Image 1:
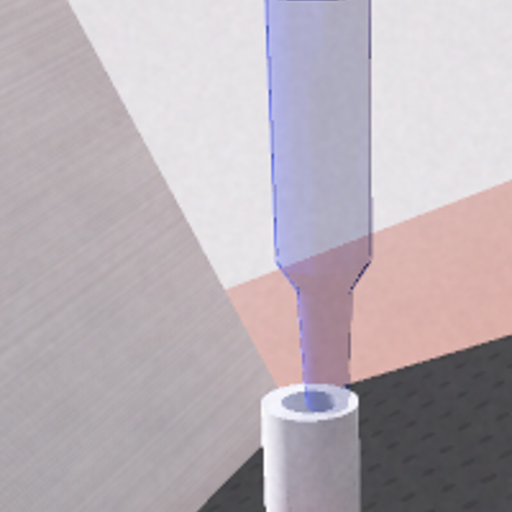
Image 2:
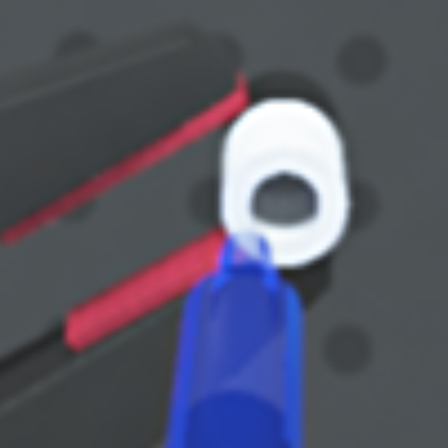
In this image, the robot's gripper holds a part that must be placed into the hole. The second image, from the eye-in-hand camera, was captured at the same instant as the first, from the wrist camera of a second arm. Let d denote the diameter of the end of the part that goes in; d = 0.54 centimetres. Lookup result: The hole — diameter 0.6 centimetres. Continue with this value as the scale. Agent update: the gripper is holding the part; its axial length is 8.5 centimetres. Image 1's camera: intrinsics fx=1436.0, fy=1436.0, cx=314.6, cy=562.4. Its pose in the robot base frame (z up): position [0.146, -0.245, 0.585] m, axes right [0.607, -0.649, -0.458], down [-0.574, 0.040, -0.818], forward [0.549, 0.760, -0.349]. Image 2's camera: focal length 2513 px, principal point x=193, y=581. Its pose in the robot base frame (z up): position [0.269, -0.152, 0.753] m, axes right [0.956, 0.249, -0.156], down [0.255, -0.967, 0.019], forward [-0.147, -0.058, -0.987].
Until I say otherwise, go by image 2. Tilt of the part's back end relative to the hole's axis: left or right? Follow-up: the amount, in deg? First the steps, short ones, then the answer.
Tip at x=247, y=254
30 mm back along its center line: x=237, y=395
If it were straight, that would be at x=247, y=392
The difference has a component of 10.0 px left
At about 13.89 px/mm, that's 10.0 / 13.89 = 0.7 mm
Its back end leans asin(0.7 / 30) = 1° that way, so its tip points right
Answer: left, 1°
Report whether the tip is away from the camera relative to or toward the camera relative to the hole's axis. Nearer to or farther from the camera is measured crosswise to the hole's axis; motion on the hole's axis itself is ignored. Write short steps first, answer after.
Image 2: tip at x=247, y=254, hole at x=284, y=205
Image 1: tip at x=327, y=404, hole at x=310, y=401
Let g be the gap along the axis, d the offset away from image 2's camera, and s the offset to the right in image 2
s ≈ -3.2 mm
In image 2 it looks 3.8 mm out along the axis: 0.31 g + 0.95 d + 0.02 s = 3.8
In image 1 it looks -0.4 mm out along the axis: 0.93 g - 0.18 d + 0.33 s = -0.4
Solving: g = 1.4 mm, d = 3.6 mm
Answer: away
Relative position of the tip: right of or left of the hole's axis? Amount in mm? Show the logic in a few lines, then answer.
Tip at x=247, y=254, hole at x=284, y=205
Gap along the axis ≈ 1.5 mm
Pushed straight in, it lands at x=247, y=248
Its miss has a component of 38.4 px left
Scale that way ≈ 12.08 px/mm
Offset = 38.4 / 12.08 = 3.2 mm
Answer: left, 3.2 mm
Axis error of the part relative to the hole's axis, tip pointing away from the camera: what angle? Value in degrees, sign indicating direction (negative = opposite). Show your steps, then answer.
Tip at x=247, y=254
30 mm back along its center line: x=237, y=395
If it were straight, that would be at x=247, y=392
The difference has a component of 3.2 px away from the camera
At about 12.89 px/mm, that's 3.2 / 12.89 = 0.2 mm
Its back end leans asin(0.2 / 30) = 0° that way
Answer: 0
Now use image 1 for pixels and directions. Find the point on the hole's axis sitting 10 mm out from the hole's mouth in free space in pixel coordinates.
x=307, y=309
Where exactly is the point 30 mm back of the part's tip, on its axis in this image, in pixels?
x=319, y=98
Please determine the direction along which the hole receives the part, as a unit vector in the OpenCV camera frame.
[0.02, 0.88, 0.48]
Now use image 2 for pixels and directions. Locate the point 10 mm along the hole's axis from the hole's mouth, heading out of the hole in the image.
x=286, y=245
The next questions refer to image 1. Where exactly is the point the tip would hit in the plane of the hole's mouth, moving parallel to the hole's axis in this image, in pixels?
x=327, y=418
